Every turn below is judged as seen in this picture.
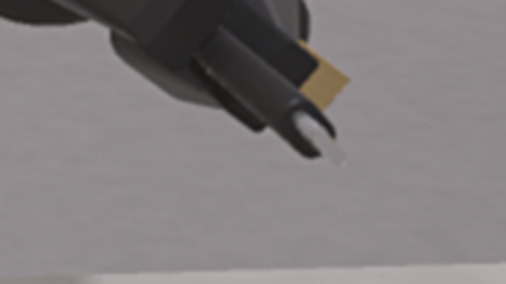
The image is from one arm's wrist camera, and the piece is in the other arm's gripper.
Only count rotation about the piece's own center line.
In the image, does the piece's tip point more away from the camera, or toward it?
toward
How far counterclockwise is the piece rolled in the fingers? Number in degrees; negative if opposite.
-10
